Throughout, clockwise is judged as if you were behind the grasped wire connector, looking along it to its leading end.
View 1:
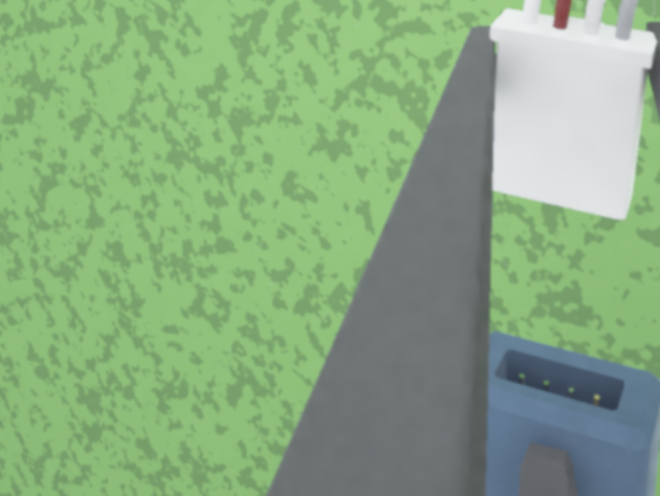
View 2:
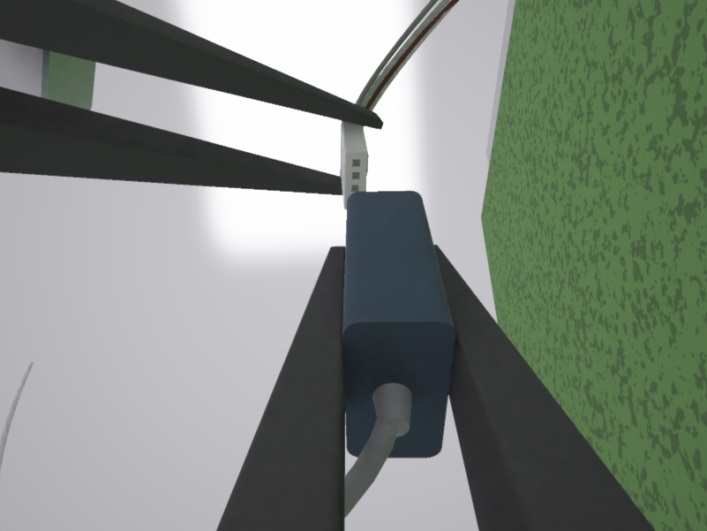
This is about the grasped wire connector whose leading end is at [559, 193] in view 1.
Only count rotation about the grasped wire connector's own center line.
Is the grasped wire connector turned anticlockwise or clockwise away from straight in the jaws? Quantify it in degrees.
clockwise, 16°

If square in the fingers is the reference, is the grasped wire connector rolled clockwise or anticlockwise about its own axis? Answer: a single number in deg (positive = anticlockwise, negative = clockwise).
-16
